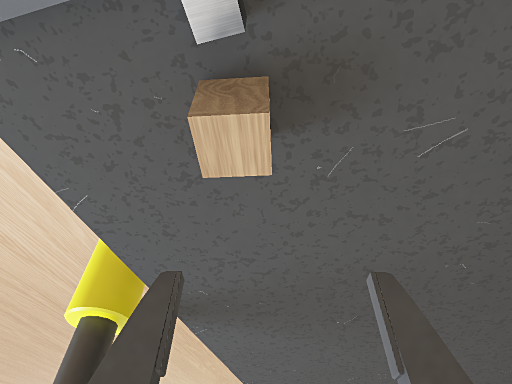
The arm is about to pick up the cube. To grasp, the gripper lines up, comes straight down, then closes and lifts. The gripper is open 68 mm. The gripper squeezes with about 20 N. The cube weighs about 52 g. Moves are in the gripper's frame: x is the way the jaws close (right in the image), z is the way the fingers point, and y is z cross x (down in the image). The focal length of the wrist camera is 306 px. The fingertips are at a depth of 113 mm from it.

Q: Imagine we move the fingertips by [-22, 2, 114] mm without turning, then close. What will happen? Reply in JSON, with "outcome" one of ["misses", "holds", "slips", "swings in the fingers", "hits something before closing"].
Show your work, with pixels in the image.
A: Open fingertips: [182, 117] and [288, 116]
Their height above the table: 16 mm
Way in: clear.
The fingers overlap it by 28 mm from their tips.
Width at the pads: 44 mm
Once gripped, the pads press on it head-on.
Weight: about 52 g
Center of mass: [235, 127], 4 mm horizontally from the middle of where it's gripped
The pads can hold that.
Answer: {"outcome": "holds"}

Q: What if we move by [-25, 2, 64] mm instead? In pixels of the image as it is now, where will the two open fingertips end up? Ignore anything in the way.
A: [159, 167] and [289, 167]

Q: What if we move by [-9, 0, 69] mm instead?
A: [189, 158] and [318, 158]

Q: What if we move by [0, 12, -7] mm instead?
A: [185, 307] and [364, 308]

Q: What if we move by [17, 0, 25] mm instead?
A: [233, 223] and [393, 223]

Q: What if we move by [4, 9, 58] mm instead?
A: [213, 185] and [343, 185]

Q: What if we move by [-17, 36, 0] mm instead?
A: [160, 315] and [310, 316]
